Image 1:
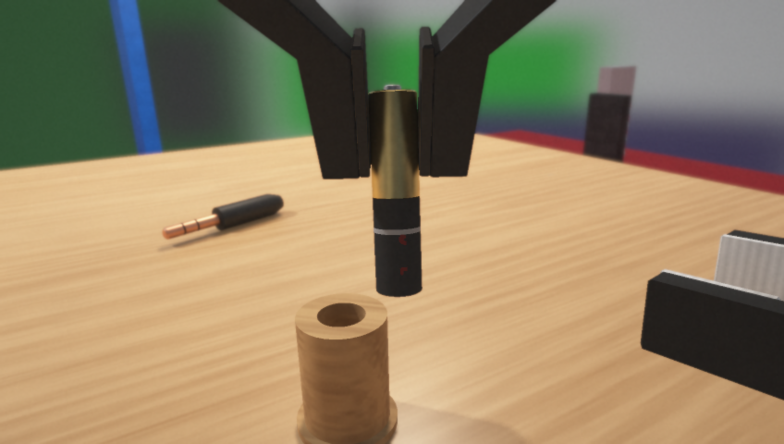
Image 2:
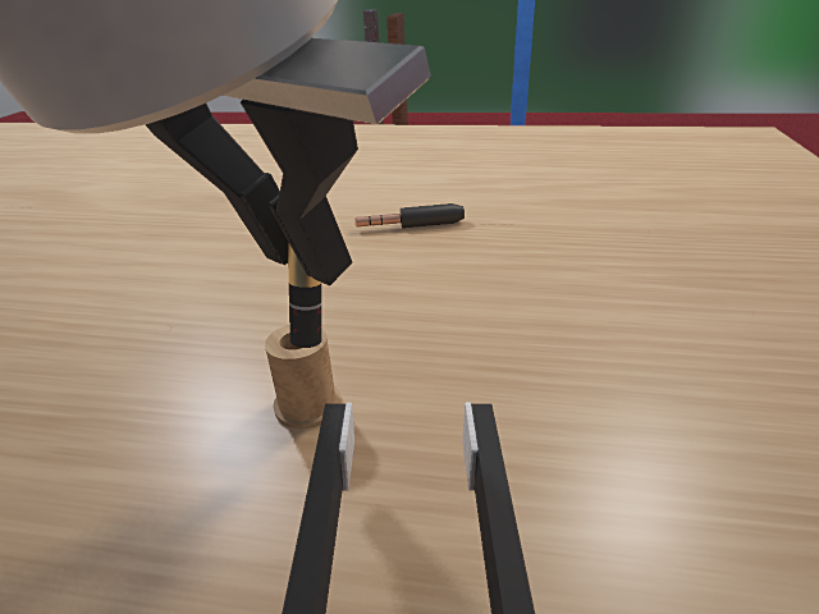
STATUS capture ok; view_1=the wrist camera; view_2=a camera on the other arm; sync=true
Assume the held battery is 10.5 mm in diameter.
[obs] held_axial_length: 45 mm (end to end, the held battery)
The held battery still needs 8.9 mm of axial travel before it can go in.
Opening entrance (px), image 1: (341, 314)
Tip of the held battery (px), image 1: (399, 291)
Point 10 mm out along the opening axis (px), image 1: (339, 277)
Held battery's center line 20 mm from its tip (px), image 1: (396, 203)
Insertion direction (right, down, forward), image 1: [0.02, 0.94, 0.33]
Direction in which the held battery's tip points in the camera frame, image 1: [0.04, 0.99, 0.16]
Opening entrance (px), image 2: (296, 340)
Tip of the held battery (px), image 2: (306, 341)
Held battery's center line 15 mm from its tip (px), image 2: (305, 300)
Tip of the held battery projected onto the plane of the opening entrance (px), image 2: (309, 362)
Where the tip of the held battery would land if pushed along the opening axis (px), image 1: (399, 325)
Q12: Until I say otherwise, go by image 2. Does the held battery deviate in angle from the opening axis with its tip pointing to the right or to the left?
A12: Left
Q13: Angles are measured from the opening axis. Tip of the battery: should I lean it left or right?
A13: Right.
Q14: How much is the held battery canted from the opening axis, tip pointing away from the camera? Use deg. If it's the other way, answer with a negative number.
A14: -7
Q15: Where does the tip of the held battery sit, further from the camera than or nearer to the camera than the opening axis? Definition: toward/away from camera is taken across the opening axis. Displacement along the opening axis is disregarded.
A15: Nearer
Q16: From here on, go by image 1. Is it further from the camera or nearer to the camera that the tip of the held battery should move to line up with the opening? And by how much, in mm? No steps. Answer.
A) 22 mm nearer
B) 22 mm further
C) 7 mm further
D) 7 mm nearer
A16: C
